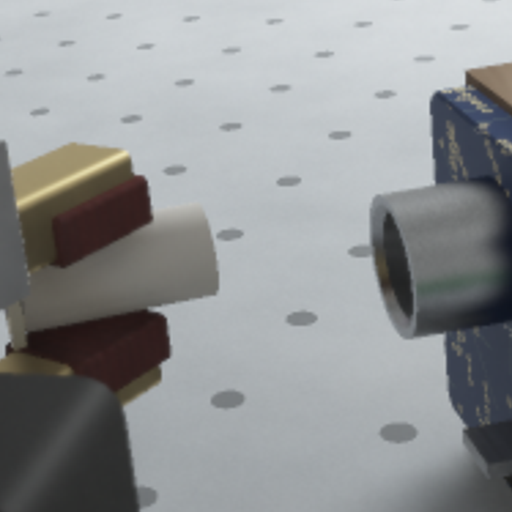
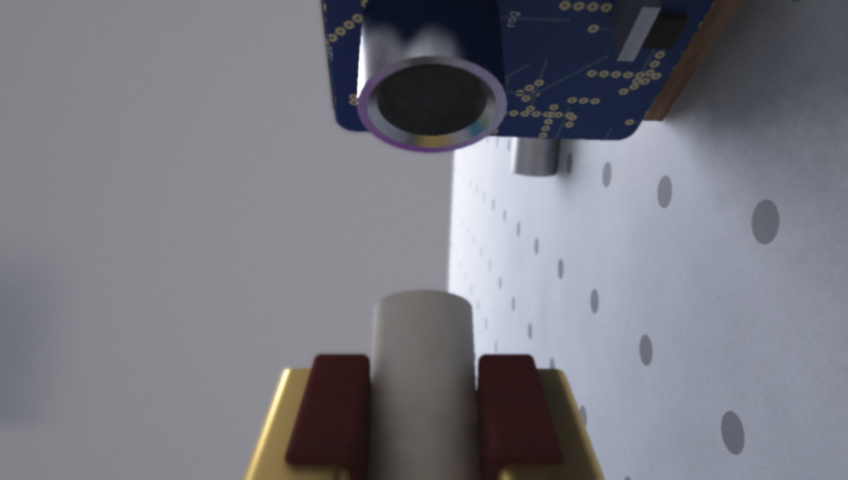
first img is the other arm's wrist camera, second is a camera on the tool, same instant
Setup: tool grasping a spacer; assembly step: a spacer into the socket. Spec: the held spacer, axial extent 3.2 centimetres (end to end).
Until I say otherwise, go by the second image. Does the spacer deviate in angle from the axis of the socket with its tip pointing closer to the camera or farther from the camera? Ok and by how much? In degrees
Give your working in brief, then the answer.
If it were straight, the spacer would be seen about 70° from end-on
It's seen about 67° from end-on
Its rear end leans 70 - 67 = 3° closer to the camera, so its tip points farther from the camera
=> farther, 3°

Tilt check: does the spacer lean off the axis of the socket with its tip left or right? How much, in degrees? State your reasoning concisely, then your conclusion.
Tip at (423, 310)
20 mm back along its center line: (424, 453)
If it were straight, that would be at (423, 454)
The difference has a component of 0.5 px right
At about 7.65 px/mm, that's 0.5 / 7.65 = 0.1 mm
Its rear end leans asin(0.1 / 20) = 0° that way
=> 0°

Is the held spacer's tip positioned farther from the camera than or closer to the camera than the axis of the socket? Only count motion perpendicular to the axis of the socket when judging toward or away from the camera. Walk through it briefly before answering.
The second image: tip at (423, 310), socket at (431, 109)
The first image: tip at (206, 248), socket at (391, 266)
Let g be the gap along the axis, d the offset away from the second image's camera, and s the offset to the right in the second image
s ≈ -1.4 mm
In the second image it looks 28.7 mm out along the axis: 0.78 g + 0.63 d + 0.01 s = 28.7
In the first image it looks 26.6 mm out along the axis: 0.97 g + 0.23 d + 0.1 s = 26.6
Solving: g = 23.7 mm, d = 16.2 mm
=> farther

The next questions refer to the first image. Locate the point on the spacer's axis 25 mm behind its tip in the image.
(45, 279)

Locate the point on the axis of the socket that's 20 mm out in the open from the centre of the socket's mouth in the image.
(254, 291)

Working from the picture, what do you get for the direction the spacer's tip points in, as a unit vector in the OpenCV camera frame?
[0.98, -0.18, 0.10]

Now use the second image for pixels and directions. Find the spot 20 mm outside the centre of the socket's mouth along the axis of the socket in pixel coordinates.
(433, 236)

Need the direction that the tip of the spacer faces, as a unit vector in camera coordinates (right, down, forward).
[-0.01, -0.87, 0.49]

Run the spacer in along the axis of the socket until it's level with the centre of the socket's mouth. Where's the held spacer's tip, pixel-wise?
(423, 173)

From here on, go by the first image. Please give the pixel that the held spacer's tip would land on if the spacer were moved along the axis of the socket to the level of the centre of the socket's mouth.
(357, 221)

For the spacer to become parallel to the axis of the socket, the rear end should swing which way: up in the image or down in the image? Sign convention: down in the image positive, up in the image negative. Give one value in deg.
-1

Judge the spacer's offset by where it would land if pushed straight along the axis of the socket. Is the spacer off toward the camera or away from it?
away

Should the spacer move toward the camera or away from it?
toward

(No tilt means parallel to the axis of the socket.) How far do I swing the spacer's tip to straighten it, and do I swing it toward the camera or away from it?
2°, toward the camera

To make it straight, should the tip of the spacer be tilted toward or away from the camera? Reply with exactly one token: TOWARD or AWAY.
TOWARD
